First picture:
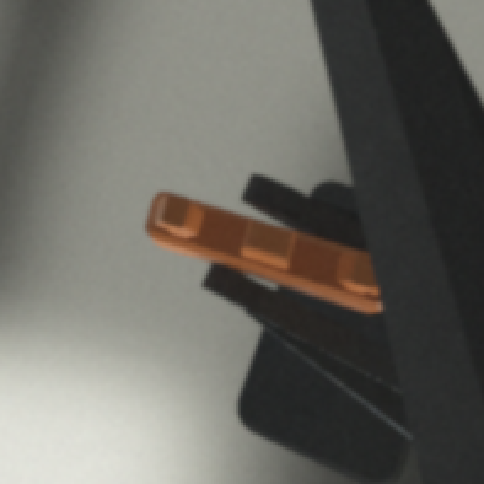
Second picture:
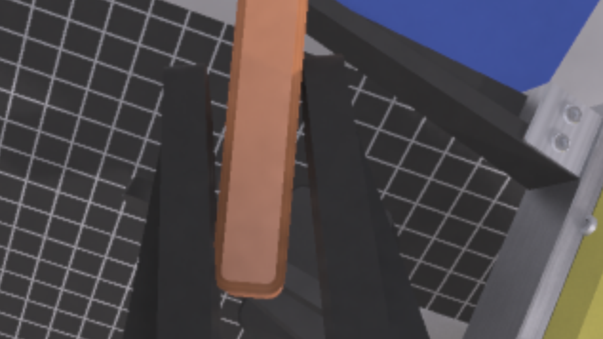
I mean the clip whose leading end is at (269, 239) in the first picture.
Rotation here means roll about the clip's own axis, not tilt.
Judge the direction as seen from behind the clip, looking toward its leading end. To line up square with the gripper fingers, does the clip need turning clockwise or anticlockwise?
Anticlockwise
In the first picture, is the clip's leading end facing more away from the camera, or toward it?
Toward
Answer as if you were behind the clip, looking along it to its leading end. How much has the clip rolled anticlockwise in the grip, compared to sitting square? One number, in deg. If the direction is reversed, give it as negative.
-9
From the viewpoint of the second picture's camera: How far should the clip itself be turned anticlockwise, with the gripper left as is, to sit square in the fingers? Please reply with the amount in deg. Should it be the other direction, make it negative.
9
